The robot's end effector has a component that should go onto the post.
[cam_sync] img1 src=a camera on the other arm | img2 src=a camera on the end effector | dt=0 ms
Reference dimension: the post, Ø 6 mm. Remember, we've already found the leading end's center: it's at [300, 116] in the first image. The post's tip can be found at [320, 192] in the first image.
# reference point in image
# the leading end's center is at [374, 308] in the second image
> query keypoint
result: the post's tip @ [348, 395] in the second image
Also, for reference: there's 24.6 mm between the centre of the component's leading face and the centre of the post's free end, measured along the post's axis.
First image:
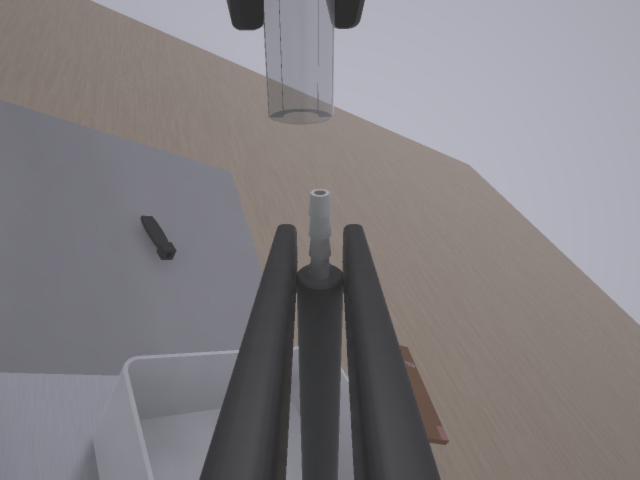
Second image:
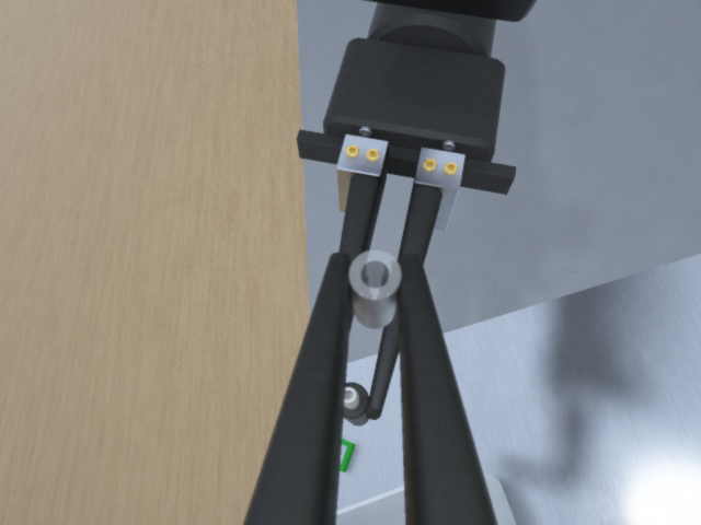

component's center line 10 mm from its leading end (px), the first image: [299, 56]
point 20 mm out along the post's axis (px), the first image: [320, 110]
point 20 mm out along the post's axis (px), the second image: [345, 389]
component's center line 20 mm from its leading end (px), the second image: [374, 289]
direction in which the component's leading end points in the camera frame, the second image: [0.04, 0.32, 0.95]
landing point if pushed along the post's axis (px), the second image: [374, 326]
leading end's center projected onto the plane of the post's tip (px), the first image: [303, 237]
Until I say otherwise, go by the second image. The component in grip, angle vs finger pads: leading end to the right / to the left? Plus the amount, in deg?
0°
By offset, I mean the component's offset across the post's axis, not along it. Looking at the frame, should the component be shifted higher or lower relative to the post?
Lower
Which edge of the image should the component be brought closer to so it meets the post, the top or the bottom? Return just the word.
bottom
